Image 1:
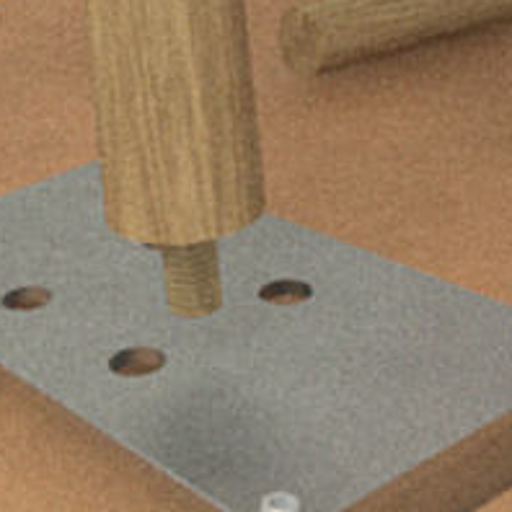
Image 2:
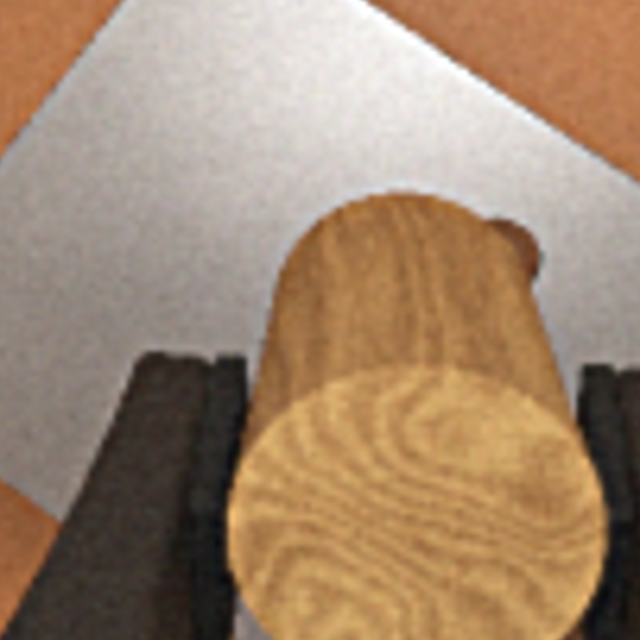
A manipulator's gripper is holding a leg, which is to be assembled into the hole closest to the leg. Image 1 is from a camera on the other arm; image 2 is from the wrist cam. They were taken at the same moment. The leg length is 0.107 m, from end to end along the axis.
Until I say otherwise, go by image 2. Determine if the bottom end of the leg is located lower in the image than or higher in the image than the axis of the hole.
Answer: lower
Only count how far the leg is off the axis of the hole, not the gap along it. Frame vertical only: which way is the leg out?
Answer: Toward the bottom
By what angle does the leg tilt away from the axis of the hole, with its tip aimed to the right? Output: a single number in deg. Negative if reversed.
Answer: -1
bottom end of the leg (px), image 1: (195, 305)
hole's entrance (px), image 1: (137, 361)
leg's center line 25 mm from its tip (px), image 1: (181, 175)
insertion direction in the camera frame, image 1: [0.11, 0.91, 0.41]
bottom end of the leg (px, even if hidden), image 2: (401, 288)
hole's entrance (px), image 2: (496, 259)
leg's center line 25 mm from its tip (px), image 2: (403, 323)
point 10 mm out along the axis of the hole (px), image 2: (499, 270)
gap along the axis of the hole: 1.13 cm
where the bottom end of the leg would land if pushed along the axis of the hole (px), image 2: (402, 274)
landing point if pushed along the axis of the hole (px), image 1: (200, 360)
